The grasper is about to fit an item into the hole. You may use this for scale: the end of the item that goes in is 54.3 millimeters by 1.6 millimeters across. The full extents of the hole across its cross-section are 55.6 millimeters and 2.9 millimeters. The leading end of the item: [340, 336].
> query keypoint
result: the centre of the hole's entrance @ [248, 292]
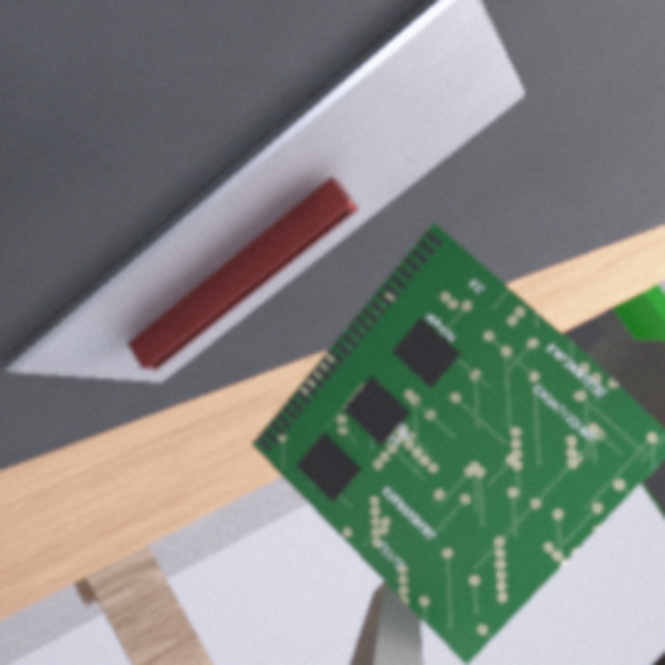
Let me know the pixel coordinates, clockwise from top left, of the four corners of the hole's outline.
[150, 366], [346, 209], [351, 212], [158, 367]

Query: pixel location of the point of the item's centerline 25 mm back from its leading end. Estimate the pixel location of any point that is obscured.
[436, 427]

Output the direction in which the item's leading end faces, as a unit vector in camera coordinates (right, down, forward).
[-0.71, -0.67, 0.24]

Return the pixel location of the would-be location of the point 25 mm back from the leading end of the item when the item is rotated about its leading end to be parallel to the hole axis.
[411, 449]

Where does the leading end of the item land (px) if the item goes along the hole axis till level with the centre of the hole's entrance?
[274, 232]

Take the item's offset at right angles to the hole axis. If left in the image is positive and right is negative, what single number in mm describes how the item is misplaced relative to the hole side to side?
-11 mm

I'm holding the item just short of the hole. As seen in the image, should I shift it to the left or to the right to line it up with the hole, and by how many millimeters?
To the left, 11 mm

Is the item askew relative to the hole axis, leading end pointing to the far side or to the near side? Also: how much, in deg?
4° to the far side

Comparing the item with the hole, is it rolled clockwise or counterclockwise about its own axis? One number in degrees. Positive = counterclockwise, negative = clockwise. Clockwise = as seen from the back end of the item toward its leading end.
0

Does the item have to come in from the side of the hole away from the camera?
No

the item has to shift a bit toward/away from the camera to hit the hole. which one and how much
away, 18 mm

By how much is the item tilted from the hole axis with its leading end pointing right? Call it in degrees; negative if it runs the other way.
-13

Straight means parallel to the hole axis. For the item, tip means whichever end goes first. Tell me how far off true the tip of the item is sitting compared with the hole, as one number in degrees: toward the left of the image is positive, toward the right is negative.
13°
